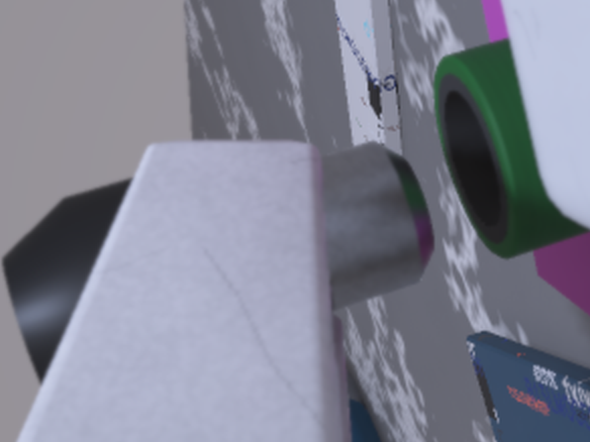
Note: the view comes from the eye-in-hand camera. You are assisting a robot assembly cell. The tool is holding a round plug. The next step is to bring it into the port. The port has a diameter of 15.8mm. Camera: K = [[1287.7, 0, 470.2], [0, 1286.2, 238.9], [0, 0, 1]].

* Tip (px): [414, 205]
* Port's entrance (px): [472, 159]
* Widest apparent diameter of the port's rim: 143 px
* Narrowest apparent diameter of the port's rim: 39 px
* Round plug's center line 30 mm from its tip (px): [128, 296]
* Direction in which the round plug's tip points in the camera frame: [0.92, -0.30, 0.25]
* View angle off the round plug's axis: 77°
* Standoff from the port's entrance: 9.3 mm
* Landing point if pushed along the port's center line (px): [496, 179]
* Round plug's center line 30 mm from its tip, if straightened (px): [128, 296]
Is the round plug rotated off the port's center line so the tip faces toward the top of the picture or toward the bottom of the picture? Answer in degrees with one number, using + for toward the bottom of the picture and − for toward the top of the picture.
0
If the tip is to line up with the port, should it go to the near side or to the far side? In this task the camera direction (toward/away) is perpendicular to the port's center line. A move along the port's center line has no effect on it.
Far side
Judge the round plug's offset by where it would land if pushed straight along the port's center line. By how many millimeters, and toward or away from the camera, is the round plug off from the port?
6.9 mm toward the camera.
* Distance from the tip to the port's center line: 7.5 mm
